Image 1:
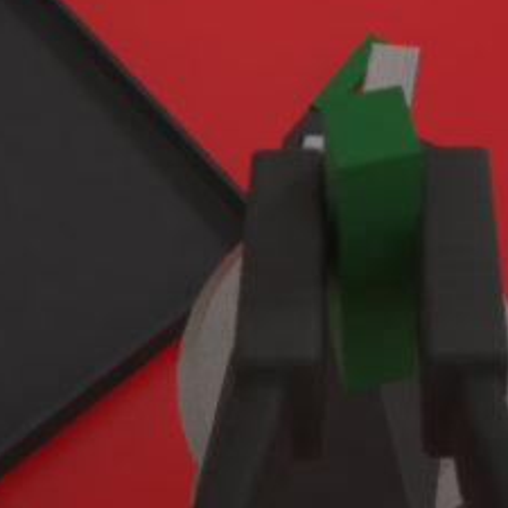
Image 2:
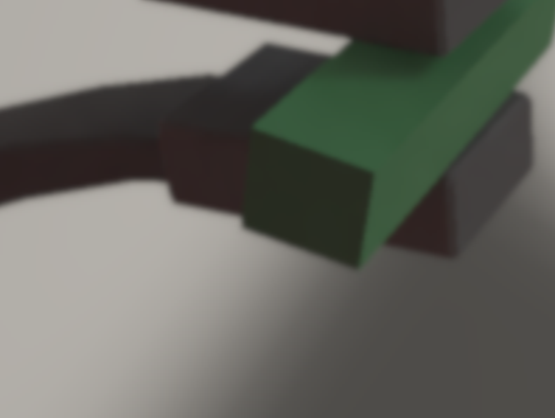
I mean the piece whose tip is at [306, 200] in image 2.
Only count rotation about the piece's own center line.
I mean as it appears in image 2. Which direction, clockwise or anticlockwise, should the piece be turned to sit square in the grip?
anticlockwise
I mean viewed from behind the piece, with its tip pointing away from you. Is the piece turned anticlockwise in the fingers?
yes
